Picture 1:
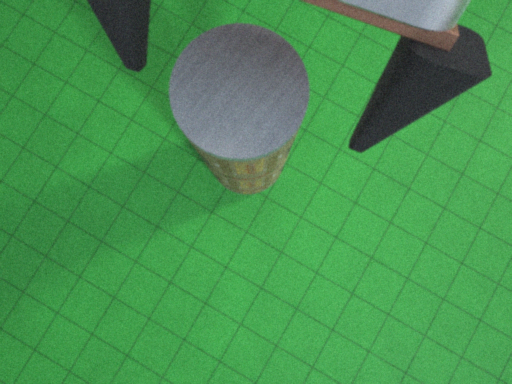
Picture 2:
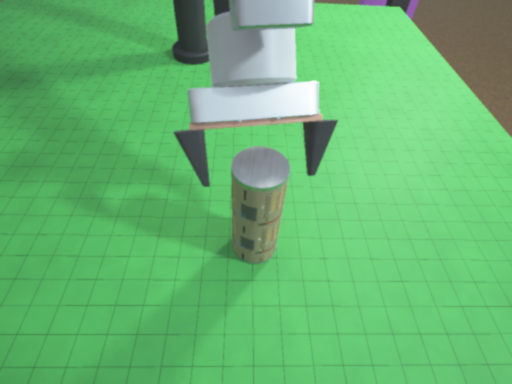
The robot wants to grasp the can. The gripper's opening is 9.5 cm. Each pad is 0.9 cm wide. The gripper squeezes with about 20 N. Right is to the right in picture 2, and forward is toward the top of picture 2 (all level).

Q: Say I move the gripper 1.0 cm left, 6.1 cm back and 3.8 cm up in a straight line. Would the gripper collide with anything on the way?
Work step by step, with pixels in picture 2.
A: Path of the gripper's tip: (260, 180) to (250, 205)
Height above the table: 11.3 cm to 15.1 cm
Nothing is in the way.
Answer: No.
